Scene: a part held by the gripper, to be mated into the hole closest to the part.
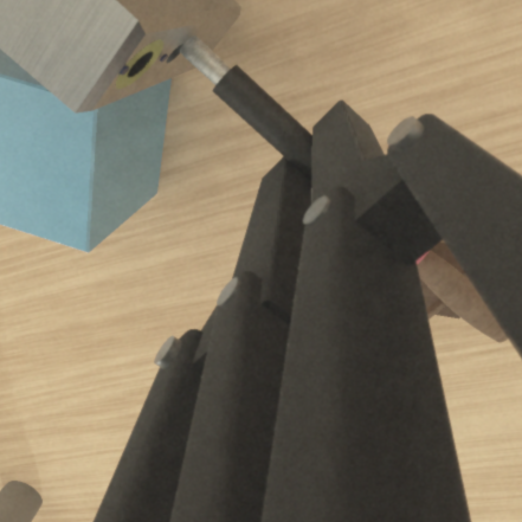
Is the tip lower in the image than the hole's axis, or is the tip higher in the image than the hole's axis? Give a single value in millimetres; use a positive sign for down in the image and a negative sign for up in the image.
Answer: -3.3
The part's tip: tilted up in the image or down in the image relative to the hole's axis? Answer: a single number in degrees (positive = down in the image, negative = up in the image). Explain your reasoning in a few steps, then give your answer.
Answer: Tip at [187, 43]
50 mm back along its center line: [352, 195]
If it were straight, that would be at [352, 195]
The difference has a component of 0.0 px up in the image
At about 4.32 px/mm, that's 0.0 / 4.32 = 0.0 mm
Its rear end leans asin(0.0 / 50) = 0° that way
Final answer: 0
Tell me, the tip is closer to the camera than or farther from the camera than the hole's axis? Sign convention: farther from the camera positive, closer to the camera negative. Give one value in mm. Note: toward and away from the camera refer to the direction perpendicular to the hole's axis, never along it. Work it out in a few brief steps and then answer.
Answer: Tip at [187, 43], hole at [175, 53]
Gap along the axis ≈ 0.1 mm
Pushed straight in, it lands at [186, 43]
Its miss has a component of 1.5 px farther from the camera
Scale that way ≈ 1.15 px/mm
Offset = 1.5 / 1.15 = 1.3 mm
Final answer: 1.3
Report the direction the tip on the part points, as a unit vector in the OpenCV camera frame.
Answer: [-0.73, -0.67, -0.13]
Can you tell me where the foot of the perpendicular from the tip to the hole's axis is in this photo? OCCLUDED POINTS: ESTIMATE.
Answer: [175, 54]
